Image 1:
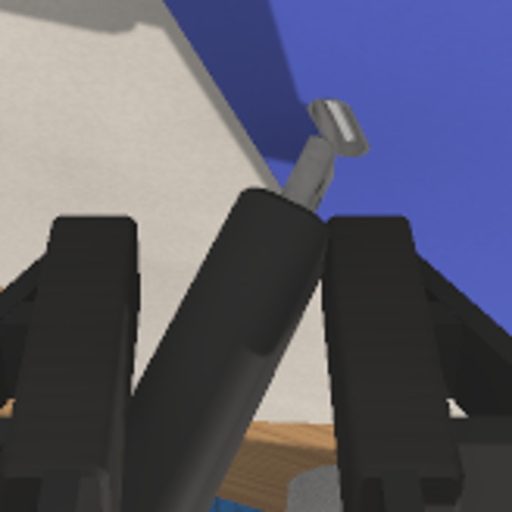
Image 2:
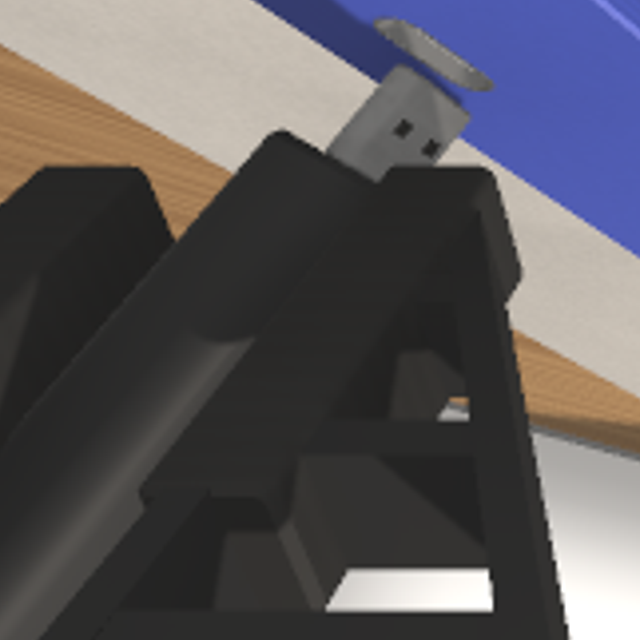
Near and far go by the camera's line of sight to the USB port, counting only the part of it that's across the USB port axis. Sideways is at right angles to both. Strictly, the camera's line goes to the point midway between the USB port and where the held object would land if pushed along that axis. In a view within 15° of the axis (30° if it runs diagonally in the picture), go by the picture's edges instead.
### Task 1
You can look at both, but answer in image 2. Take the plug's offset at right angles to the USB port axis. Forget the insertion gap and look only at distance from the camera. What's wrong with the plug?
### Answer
Too far from the camera.
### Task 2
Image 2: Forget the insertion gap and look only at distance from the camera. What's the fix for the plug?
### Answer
Move it toward the camera.
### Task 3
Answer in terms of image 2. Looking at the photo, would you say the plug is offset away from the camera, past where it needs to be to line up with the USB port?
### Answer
Yes
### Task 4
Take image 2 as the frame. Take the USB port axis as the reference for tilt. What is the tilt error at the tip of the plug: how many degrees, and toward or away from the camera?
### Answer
16° toward the camera
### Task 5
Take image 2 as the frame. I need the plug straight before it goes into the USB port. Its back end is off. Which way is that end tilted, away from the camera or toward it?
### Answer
Away from the camera.
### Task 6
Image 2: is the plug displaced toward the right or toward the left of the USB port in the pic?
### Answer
toward the right
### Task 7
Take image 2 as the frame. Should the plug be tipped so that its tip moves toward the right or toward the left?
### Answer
Its tip should move toward the left.
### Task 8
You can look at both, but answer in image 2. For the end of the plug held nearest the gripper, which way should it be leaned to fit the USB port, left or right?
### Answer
right
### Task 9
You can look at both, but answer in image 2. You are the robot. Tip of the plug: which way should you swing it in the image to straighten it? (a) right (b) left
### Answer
b
